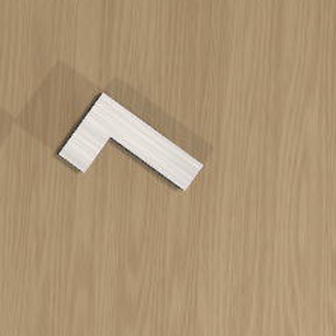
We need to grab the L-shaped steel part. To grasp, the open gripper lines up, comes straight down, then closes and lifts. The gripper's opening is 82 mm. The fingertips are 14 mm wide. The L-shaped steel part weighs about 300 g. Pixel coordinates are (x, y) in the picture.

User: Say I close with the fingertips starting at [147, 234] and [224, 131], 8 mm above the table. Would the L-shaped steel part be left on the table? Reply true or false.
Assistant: false
